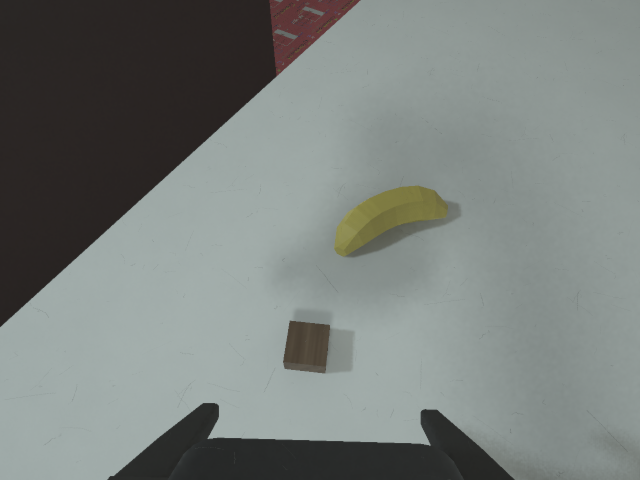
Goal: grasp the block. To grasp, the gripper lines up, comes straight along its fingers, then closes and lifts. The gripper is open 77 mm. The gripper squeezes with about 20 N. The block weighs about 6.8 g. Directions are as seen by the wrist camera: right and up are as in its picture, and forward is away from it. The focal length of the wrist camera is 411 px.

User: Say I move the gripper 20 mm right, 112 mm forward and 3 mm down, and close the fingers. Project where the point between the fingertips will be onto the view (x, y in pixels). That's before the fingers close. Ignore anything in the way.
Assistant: [349, 346]

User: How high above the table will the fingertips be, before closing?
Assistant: 9 mm

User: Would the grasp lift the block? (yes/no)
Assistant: no

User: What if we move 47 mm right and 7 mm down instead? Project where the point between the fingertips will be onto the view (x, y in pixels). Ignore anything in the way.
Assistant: [442, 433]

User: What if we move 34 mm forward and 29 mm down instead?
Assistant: [319, 445]

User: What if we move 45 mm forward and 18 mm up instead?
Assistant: [319, 340]

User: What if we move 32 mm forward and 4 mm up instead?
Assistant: [319, 377]

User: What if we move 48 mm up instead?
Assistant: [319, 288]

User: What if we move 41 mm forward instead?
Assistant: [319, 378]
